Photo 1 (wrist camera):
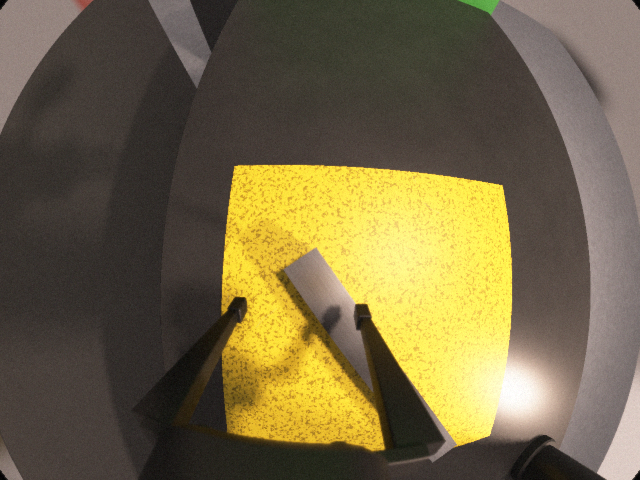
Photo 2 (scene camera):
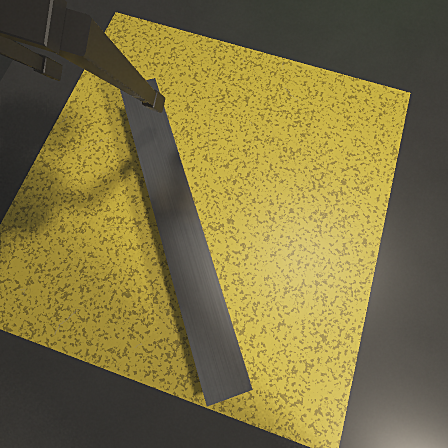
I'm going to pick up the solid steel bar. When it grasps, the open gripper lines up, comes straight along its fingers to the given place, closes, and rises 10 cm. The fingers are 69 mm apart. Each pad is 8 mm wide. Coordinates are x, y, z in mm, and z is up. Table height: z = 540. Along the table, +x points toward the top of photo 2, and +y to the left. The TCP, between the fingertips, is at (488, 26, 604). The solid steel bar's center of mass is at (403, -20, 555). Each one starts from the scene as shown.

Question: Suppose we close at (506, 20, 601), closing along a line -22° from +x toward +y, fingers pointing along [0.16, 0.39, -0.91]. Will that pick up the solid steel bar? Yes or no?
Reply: No

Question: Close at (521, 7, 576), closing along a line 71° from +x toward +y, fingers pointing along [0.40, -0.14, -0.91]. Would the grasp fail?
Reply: Yes
